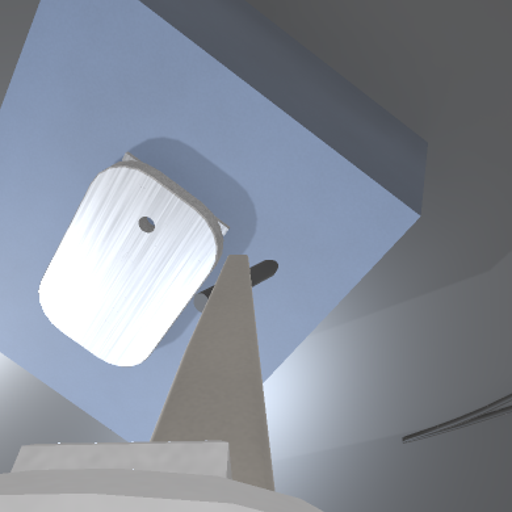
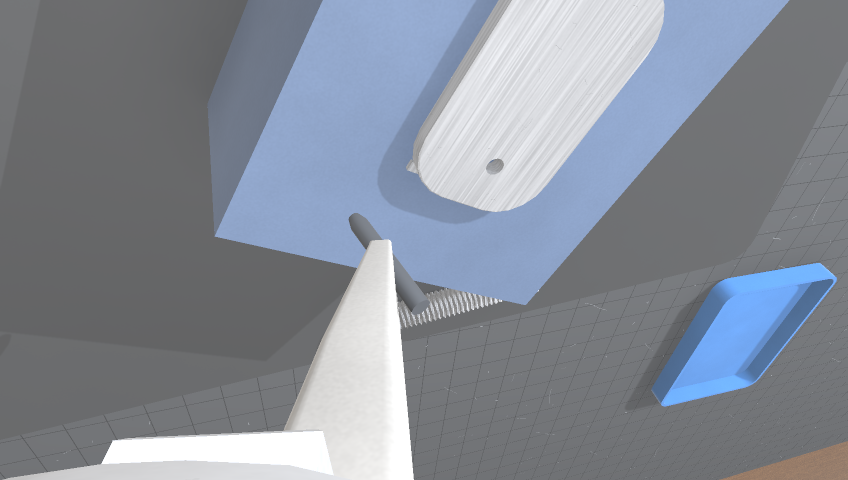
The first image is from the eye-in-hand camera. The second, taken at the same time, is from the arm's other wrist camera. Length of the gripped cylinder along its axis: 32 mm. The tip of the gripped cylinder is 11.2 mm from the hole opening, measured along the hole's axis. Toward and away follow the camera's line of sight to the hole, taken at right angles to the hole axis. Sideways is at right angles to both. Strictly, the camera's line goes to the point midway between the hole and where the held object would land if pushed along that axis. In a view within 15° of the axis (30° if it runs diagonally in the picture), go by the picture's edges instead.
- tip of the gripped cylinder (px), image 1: (273, 265)
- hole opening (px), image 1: (146, 224)
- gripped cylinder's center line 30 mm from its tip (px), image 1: (206, 300)
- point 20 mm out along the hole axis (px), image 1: (113, 253)
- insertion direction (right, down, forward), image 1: [0.25, -0.44, 0.86]
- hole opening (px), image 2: (495, 166)
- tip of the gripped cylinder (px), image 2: (353, 217)
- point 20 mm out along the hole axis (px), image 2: (523, 209)
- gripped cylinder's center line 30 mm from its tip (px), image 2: (416, 301)
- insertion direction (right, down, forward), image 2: [-0.29, -0.65, 0.70]
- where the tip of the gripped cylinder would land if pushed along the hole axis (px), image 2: (345, 191)
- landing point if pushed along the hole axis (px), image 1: (283, 248)

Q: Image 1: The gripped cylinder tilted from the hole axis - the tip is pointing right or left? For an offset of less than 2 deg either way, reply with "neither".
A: right

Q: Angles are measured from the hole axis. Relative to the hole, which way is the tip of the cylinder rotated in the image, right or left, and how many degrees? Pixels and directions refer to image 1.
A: Right, 18 degrees

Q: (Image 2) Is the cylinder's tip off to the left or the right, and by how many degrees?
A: The left, 12°

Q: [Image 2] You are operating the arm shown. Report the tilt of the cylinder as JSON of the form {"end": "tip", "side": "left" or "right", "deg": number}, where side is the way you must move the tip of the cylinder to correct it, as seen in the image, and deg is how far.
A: {"end": "tip", "side": "right", "deg": 12}
